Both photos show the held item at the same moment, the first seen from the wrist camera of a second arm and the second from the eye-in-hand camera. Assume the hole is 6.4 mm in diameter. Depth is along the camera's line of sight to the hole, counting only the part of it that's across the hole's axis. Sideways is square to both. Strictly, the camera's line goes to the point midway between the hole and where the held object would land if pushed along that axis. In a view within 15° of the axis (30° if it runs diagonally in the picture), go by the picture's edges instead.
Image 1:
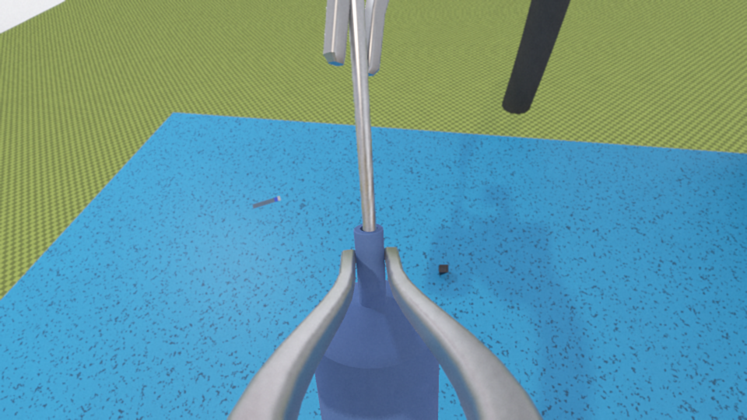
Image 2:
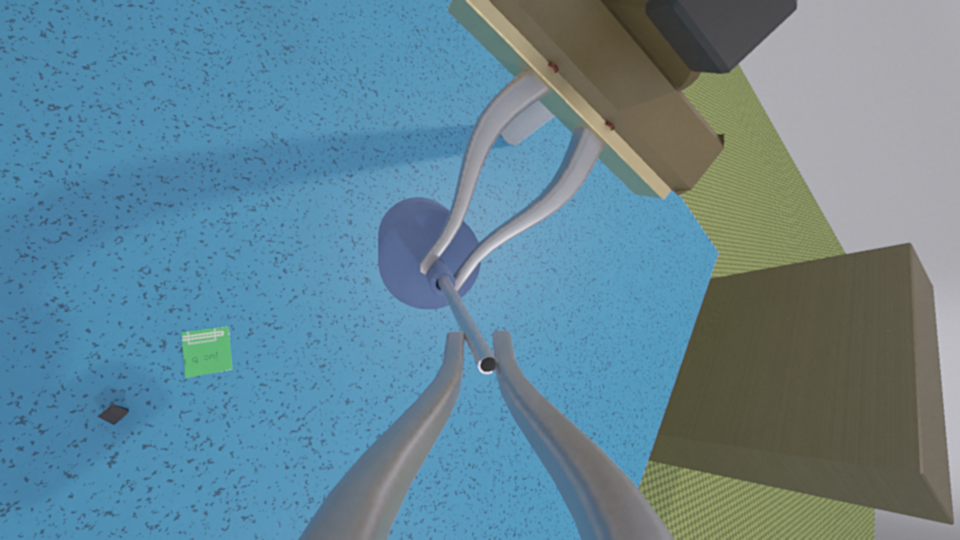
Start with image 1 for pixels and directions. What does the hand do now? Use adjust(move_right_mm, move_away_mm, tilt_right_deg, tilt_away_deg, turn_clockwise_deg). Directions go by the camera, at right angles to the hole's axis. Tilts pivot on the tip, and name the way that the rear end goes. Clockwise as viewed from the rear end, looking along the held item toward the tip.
adjust(-0.4, 1.2, 0, 0, 0)
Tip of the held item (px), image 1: (369, 228)
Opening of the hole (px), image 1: (368, 228)
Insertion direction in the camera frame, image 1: [0.05, 0.94, 0.33]
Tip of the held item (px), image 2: (443, 281)
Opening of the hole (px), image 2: (442, 284)
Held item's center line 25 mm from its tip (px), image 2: (454, 301)
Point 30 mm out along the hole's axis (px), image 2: (456, 309)
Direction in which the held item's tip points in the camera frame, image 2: [-0.24, -0.27, 0.93]
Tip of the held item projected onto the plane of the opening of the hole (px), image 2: (443, 281)
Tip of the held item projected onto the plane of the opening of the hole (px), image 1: (369, 229)
